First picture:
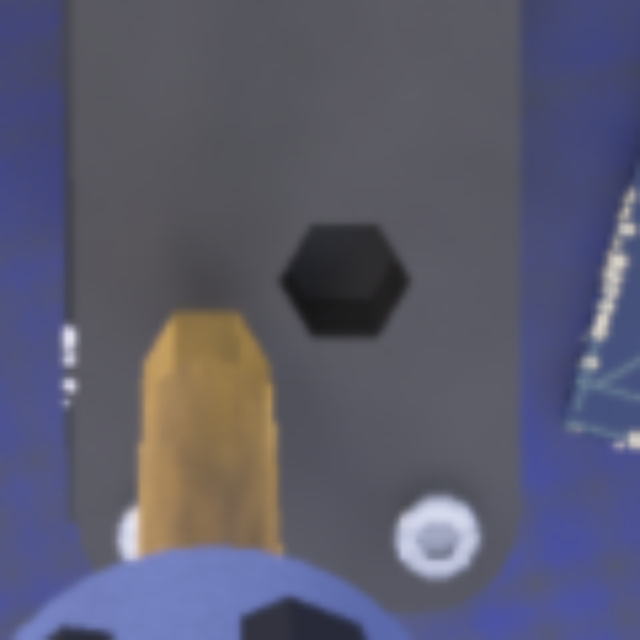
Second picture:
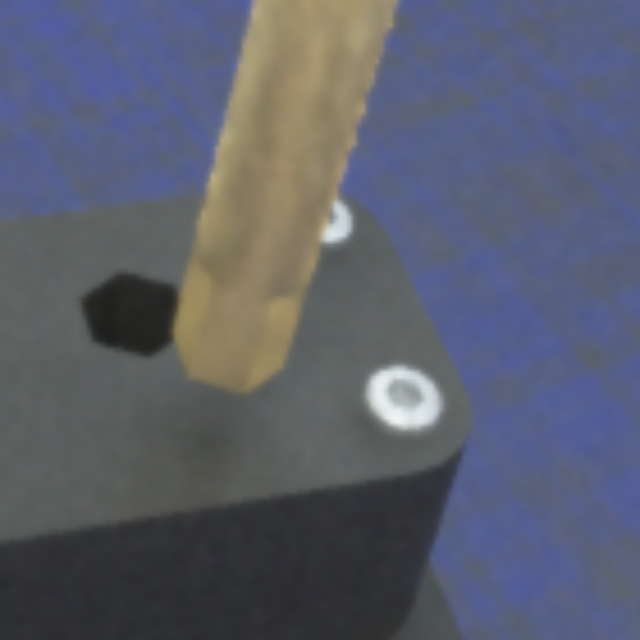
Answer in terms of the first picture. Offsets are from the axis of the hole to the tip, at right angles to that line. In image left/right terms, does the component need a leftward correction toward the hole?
No
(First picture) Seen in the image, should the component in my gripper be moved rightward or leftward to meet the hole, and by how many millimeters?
Rightward, 9.4 mm
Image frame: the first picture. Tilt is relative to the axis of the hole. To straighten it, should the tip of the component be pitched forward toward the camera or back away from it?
The tip should be pitched back away from the camera.
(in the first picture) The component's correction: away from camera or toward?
Toward the camera.
